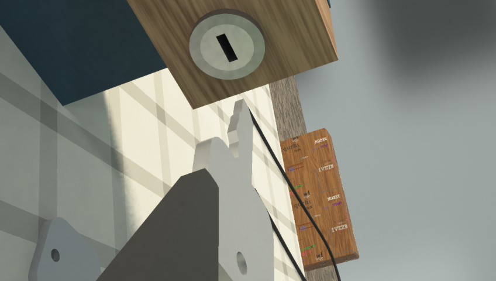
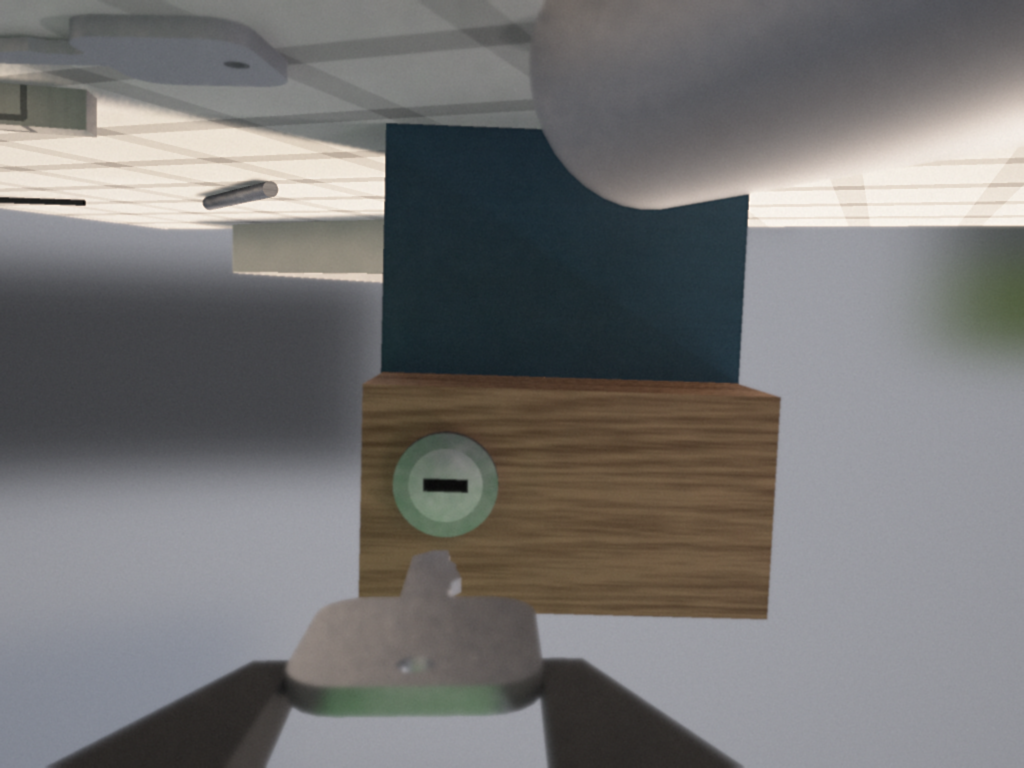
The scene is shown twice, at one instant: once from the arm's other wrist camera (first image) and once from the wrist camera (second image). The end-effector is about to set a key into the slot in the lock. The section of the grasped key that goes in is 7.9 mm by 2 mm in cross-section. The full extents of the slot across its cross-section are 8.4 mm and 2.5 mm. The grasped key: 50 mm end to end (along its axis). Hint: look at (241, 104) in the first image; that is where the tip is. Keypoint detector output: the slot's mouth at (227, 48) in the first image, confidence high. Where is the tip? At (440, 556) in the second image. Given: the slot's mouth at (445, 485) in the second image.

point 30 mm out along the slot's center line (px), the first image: (220, 118)
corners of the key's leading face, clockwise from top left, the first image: (235, 101), (243, 98), (248, 106), (239, 109)
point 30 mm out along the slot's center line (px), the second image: (435, 525)
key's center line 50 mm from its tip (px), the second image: (410, 701)
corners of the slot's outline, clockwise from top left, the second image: (423, 478), (468, 479), (467, 492), (422, 491)
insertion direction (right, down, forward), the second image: [-0.02, -0.09, 1.00]
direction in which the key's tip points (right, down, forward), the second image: [-0.02, -0.09, 1.00]
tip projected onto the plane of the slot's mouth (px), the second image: (449, 514)
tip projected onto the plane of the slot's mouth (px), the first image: (244, 38)
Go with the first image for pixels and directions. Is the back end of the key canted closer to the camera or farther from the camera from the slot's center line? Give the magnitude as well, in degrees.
0.0 degrees
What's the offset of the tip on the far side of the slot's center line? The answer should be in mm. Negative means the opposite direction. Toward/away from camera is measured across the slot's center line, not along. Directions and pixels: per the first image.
-3.3
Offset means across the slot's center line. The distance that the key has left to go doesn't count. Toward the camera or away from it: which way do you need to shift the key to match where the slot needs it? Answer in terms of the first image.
Away
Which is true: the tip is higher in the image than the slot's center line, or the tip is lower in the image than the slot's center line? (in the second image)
lower
